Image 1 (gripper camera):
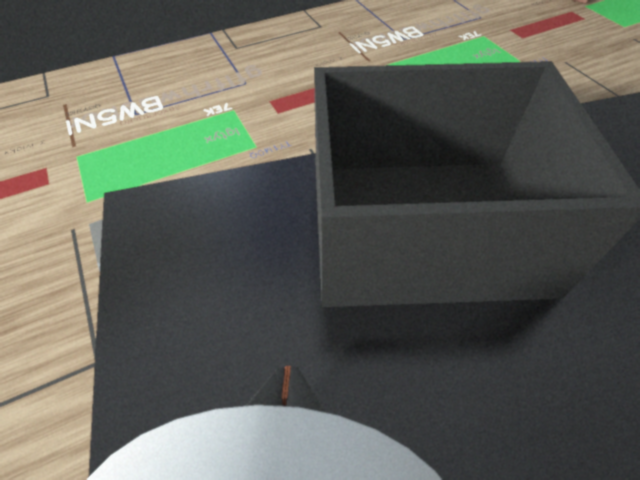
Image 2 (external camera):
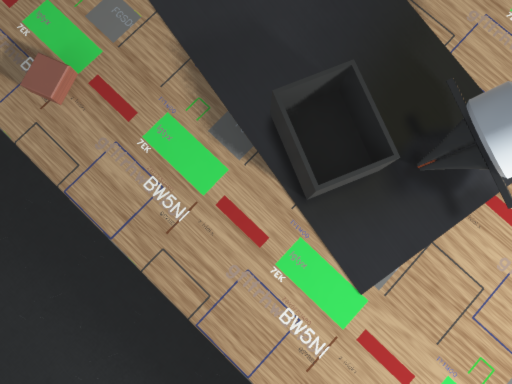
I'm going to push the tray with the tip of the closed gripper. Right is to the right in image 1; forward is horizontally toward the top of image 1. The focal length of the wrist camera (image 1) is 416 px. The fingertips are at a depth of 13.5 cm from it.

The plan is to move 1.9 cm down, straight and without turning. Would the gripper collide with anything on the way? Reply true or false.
true

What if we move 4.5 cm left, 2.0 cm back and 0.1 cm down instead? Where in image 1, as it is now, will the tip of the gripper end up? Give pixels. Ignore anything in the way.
[135, 452]

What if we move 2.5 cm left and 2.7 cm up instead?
[191, 353]

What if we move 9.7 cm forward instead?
[298, 174]
